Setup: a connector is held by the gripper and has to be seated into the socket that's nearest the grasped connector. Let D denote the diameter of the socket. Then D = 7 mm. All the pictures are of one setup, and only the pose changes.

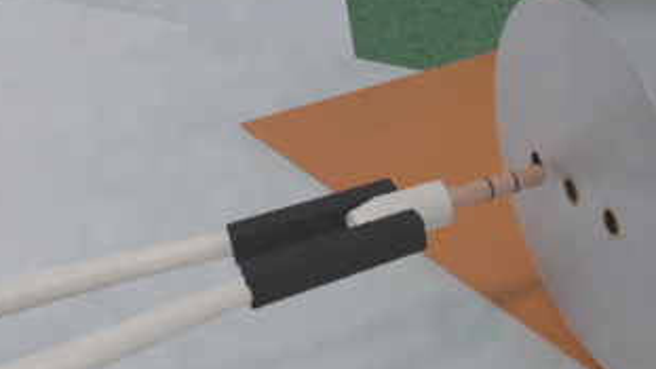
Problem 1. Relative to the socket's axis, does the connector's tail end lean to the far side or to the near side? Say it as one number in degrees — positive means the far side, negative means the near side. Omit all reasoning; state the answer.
-6
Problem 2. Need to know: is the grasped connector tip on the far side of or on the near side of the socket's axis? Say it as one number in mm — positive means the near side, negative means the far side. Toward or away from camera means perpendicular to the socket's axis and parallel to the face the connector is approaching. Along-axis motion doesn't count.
5.8
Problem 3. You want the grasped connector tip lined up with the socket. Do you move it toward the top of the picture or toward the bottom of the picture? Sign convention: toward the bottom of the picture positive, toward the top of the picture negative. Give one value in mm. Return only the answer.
-3.5
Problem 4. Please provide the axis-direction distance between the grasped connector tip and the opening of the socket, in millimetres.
1.9 mm

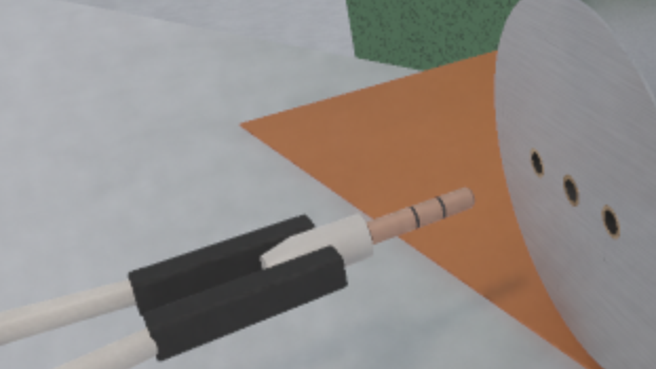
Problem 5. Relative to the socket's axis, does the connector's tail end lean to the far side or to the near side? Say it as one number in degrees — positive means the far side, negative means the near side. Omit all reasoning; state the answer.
-5
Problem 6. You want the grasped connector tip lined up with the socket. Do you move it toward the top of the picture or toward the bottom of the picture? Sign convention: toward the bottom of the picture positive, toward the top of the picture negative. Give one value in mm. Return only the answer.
-3.6
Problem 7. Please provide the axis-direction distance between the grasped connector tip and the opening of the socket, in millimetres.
21.2 mm

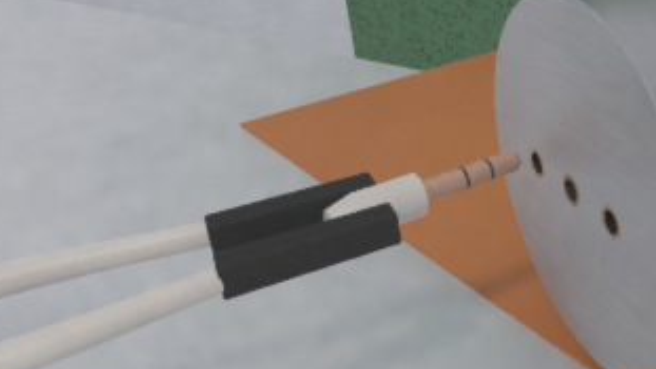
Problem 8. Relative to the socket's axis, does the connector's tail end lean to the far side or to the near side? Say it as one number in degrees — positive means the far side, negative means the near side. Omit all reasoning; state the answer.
-5
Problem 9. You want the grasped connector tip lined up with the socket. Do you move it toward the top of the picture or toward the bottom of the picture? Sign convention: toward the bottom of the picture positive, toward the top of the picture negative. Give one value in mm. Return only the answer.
2.8
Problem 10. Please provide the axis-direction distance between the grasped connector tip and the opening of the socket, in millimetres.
5.9 mm

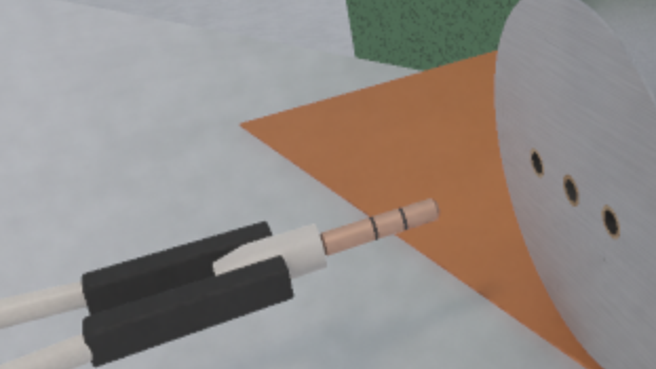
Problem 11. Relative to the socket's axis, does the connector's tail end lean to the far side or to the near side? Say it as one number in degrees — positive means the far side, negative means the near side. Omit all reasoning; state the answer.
2
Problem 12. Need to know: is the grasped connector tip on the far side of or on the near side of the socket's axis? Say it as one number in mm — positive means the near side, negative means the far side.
-2.1
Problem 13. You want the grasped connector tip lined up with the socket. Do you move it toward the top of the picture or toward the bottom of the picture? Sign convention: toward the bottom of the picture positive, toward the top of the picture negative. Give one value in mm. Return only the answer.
-3.8
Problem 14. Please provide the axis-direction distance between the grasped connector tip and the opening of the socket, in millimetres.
30.7 mm

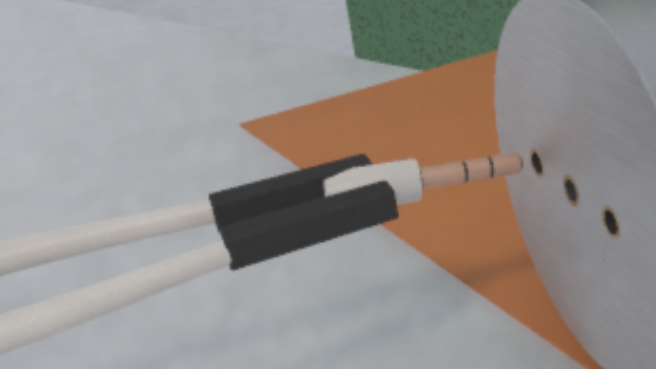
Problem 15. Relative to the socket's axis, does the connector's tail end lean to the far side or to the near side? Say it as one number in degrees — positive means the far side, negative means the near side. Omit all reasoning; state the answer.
3
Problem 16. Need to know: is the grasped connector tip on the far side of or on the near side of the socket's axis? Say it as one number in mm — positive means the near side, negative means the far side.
-3.7
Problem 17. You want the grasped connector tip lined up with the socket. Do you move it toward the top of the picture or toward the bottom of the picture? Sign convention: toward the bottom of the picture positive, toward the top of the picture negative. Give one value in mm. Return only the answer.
1.7
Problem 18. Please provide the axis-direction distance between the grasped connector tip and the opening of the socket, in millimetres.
3.5 mm

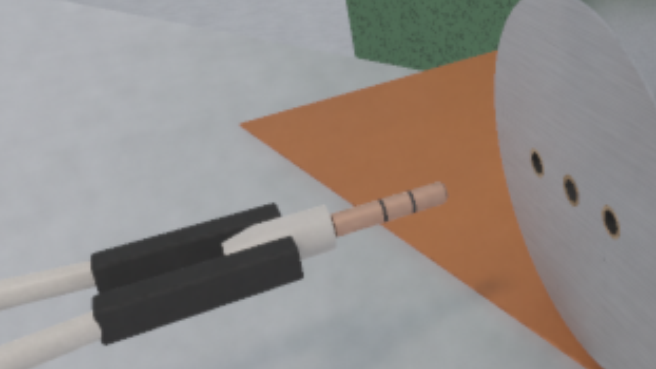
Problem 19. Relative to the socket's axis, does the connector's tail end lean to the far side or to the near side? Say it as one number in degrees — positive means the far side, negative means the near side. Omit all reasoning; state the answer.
0
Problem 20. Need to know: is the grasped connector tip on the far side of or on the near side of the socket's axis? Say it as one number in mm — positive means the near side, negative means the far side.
0.0
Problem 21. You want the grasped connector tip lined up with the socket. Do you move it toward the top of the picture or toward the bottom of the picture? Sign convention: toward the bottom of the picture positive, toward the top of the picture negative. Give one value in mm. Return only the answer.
0.0
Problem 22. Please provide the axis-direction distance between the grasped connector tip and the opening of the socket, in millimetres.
28.0 mm

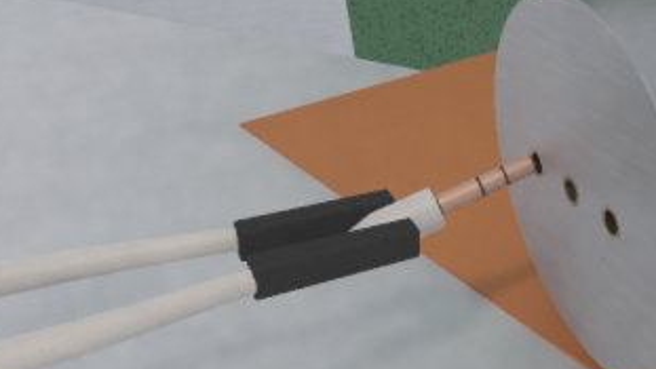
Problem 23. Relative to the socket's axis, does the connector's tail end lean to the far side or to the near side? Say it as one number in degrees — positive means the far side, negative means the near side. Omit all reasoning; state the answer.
8
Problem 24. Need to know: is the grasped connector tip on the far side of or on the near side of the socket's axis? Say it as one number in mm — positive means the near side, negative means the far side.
-1.5
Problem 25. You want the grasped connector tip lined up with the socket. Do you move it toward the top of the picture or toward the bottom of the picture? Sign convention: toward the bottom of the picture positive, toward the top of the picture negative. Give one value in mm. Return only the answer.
0.5
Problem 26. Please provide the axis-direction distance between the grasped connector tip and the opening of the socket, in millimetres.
0.6 mm
